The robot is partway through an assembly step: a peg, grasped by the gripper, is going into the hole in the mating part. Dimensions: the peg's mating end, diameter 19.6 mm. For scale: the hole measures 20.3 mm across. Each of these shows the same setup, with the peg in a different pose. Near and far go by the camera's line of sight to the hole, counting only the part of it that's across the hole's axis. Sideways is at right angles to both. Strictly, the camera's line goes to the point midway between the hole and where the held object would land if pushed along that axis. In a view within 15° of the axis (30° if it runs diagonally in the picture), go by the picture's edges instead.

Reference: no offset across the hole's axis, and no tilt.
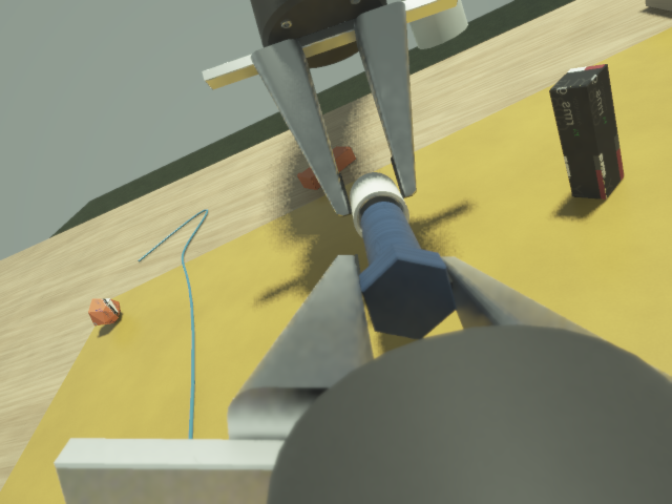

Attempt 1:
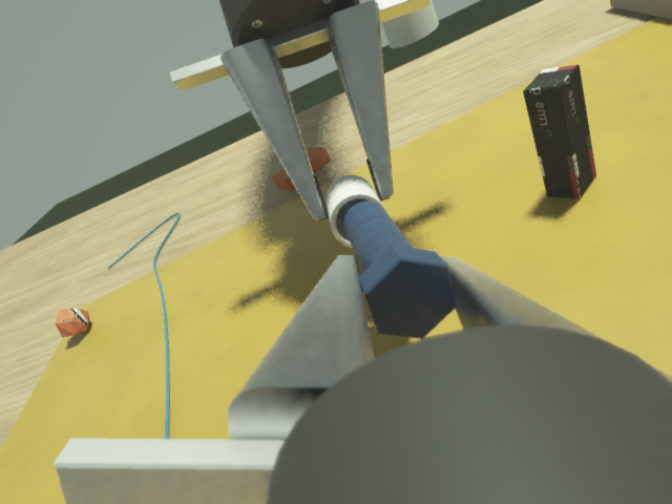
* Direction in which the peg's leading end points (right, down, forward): [-0.13, -0.39, 0.91]

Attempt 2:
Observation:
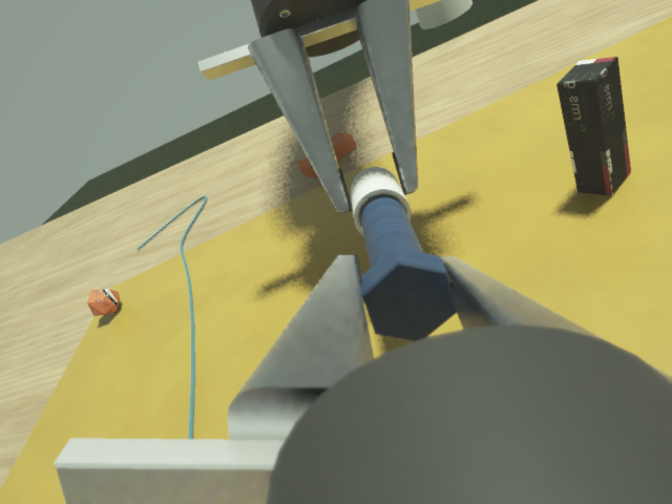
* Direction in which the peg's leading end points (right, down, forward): [-0.01, -0.43, 0.90]

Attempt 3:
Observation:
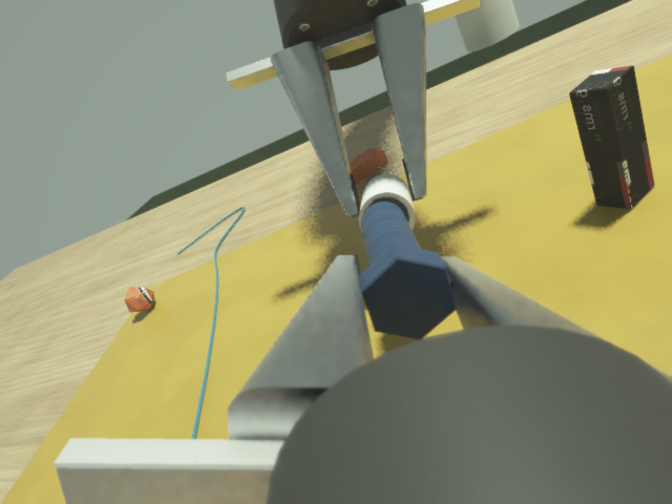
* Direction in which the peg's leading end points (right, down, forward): [-0.01, -0.38, 0.92]
